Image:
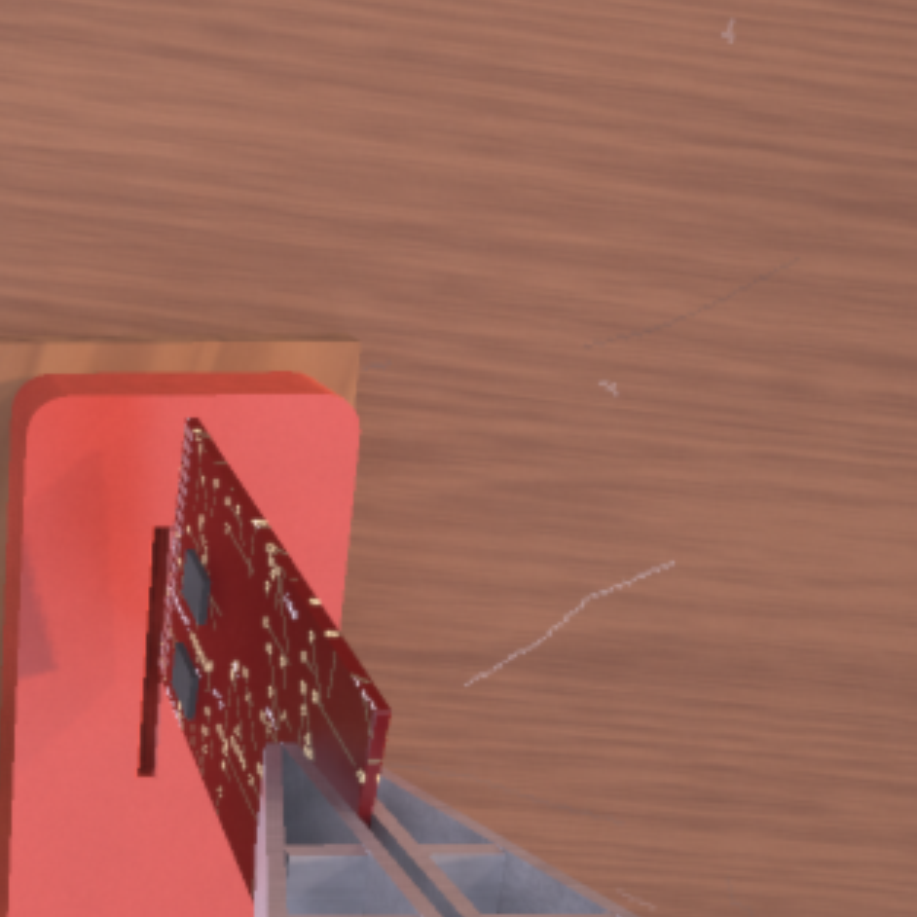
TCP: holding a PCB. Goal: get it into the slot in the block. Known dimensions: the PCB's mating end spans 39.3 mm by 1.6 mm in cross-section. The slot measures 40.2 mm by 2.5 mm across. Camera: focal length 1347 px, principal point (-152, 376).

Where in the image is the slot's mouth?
(154, 655)
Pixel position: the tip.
(176, 548)
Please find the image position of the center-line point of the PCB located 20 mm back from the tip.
(217, 627)
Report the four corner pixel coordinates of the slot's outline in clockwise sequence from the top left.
(154, 527), (171, 527), (154, 777), (137, 777)
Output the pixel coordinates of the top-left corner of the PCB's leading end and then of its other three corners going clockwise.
(185, 417), (197, 417), (169, 670), (157, 670)
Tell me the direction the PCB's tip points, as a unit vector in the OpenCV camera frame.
[-0.02, -0.37, 0.93]
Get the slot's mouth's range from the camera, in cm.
20.8 cm
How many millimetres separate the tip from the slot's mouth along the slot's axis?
9.2 mm
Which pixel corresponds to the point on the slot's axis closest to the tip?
(171, 685)
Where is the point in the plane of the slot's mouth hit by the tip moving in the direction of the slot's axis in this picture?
(158, 525)
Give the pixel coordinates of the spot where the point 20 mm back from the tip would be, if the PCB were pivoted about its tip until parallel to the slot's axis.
(223, 610)
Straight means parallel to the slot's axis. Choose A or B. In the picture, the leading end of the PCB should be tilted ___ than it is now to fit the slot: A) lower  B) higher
A
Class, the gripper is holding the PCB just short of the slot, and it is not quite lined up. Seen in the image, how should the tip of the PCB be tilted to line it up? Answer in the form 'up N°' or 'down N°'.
down 7°
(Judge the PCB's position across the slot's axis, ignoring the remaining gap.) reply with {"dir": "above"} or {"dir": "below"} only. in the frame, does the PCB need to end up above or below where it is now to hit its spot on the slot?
{"dir": "below"}
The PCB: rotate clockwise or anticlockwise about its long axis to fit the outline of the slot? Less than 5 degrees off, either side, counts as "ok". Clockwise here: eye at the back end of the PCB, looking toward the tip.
ok
